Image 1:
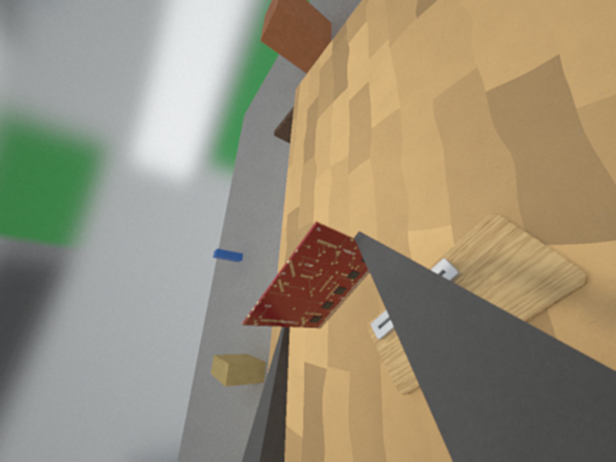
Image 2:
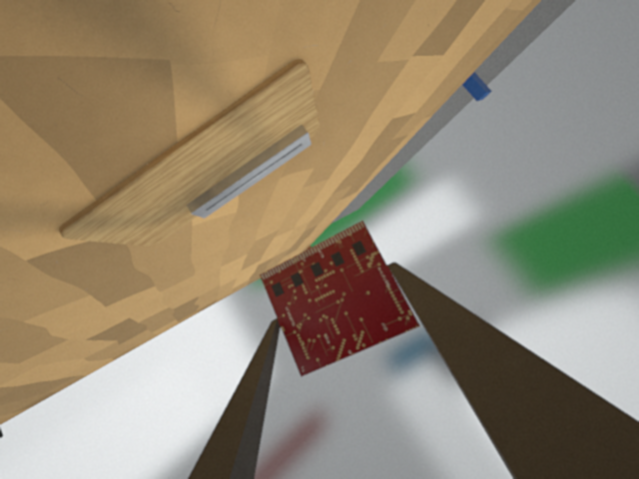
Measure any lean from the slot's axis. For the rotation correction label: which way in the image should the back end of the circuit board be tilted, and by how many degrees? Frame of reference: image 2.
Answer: Right, 8°
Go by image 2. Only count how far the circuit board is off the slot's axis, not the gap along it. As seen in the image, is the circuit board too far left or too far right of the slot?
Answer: Too far right
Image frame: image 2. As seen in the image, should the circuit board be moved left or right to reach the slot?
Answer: Left
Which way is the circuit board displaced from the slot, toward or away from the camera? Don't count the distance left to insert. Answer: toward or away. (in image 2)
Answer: away
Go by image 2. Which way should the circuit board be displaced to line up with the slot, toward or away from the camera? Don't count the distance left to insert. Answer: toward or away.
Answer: toward
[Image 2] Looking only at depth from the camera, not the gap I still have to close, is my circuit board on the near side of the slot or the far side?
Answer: It's on the far side.
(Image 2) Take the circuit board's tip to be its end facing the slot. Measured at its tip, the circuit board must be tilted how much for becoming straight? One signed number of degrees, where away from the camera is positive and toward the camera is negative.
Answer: -4°
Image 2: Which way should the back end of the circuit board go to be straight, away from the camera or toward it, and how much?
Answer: Away from the camera, 4 degrees.
